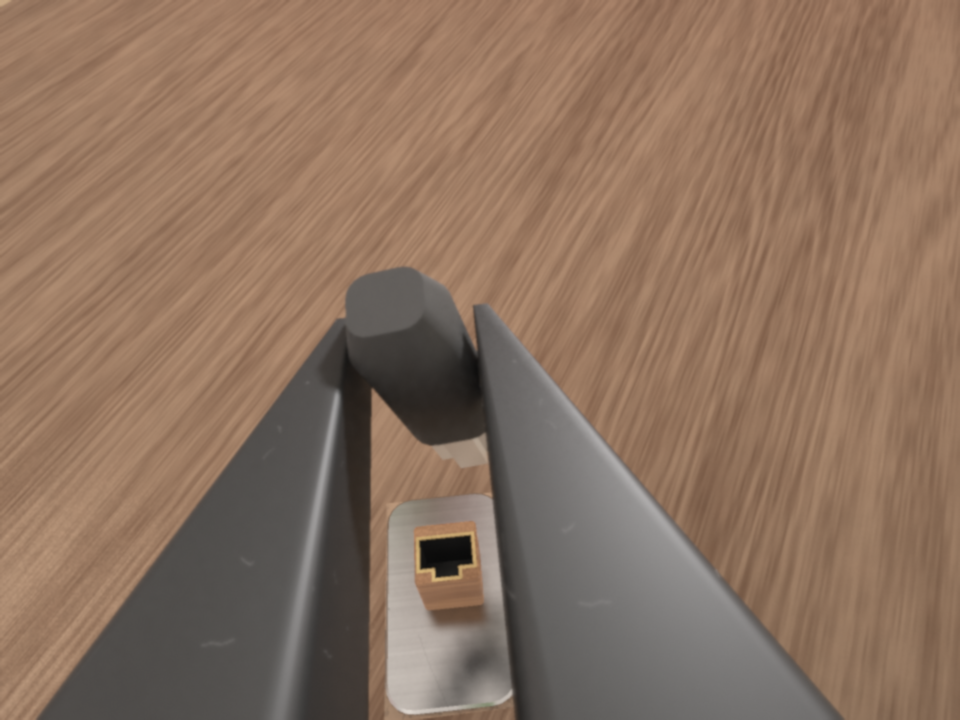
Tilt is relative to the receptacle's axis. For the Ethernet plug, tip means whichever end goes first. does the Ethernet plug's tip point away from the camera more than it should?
yes

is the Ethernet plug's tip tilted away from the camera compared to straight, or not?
yes

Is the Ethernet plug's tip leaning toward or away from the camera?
It's leaning away from the camera.

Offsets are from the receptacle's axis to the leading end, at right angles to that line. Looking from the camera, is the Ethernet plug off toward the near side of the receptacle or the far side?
Far side

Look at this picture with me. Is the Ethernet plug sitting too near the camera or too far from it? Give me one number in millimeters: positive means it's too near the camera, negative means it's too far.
-6 mm

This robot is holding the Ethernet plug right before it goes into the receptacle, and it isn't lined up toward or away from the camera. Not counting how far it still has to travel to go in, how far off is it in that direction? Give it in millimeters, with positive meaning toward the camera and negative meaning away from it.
-6 mm

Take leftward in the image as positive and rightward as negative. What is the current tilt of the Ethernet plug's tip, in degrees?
-11°

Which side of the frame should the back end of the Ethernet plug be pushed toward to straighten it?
Right

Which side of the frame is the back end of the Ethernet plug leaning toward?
Left

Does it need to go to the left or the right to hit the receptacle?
left

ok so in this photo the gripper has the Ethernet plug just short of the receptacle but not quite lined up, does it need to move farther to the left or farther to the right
farther to the left
